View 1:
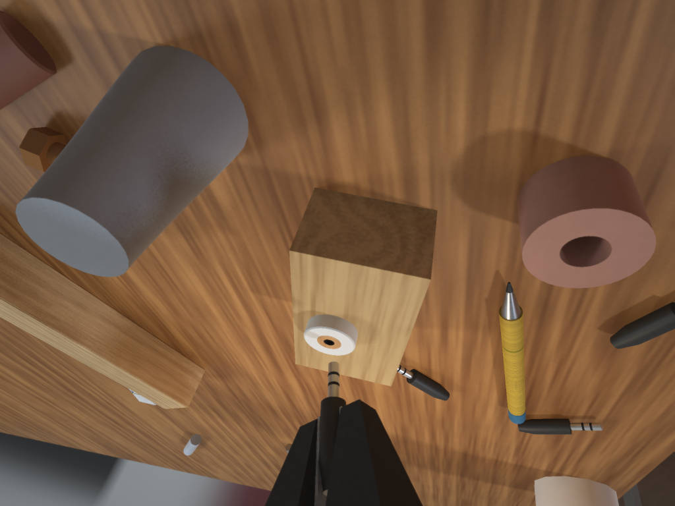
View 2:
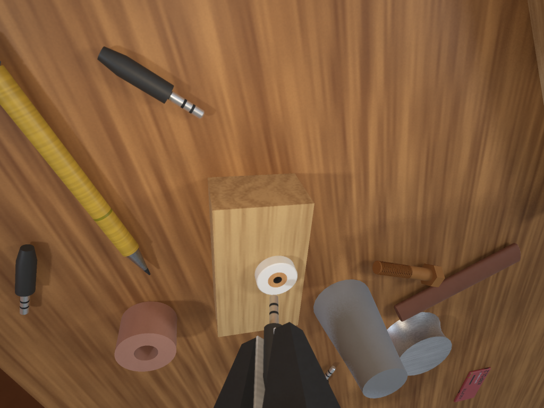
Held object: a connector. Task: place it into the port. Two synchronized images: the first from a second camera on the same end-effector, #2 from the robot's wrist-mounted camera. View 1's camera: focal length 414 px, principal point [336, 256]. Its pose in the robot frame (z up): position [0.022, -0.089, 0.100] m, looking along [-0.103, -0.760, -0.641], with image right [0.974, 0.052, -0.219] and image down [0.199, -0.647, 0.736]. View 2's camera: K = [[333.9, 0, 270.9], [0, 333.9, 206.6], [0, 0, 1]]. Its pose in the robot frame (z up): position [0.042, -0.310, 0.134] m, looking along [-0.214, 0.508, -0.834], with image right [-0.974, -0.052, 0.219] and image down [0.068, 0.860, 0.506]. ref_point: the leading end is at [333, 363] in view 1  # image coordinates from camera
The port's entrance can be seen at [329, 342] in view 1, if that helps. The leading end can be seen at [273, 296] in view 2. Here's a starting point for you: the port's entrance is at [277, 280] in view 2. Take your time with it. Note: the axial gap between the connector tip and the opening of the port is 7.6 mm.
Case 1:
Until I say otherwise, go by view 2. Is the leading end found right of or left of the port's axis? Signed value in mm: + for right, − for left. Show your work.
Leading end at [273, 296], port at [277, 280]
Gap along the axis ≈ 7.6 mm
Pushed straight in, it lands at [269, 283]
Its miss has a component of 8.4 px left
Scale that way ≈ 2.39 px/mm
Offset = 8.4 / 2.39 = 3.5 mm
Answer: -3.5
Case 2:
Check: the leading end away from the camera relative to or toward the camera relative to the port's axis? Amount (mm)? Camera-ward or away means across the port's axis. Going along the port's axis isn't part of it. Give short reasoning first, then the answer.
View 2: leading end at [273, 296], port at [277, 280]
View 1: leading end at [333, 363], port at [329, 342]
Let g be the gap along the axis, d the offset away from view 2's camera, and s the offset to the right in view 2
s ≈ -3.5 mm
In view 2 it looks 5.5 mm out along the axis: 0.71 g + 0.7 d + 0.01 s = 5.5
In view 1 it looks 6.0 mm out along the axis: 0.88 g - 0.44 d + 0.17 s = 6.0
Solving: g = 7.6 mm, d = 0.2 mm
Answer: Away, 0.2 mm
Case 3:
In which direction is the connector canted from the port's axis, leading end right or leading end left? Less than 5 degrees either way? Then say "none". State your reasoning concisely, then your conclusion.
Leading end at [273, 296]
10 mm back along its center line: [274, 318]
If it were straight, that would be at [279, 315]
The difference has a component of 6.5 px left
At about 2.66 px/mm, that's 6.5 / 2.66 = 2.4 mm
Its back end leans asin(2.4 / 10) = 14° that way, so its leading end points right
Answer: Right
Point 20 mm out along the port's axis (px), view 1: [313, 399]
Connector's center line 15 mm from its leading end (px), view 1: [333, 406]
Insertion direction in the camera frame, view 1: [0.22, -0.74, 0.64]
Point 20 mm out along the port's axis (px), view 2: [290, 317]
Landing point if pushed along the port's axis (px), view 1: [338, 342]
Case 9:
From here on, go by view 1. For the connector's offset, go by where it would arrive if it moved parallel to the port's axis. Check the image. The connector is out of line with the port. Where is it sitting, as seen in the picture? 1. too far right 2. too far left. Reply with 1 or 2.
1
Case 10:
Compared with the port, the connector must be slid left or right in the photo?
Left
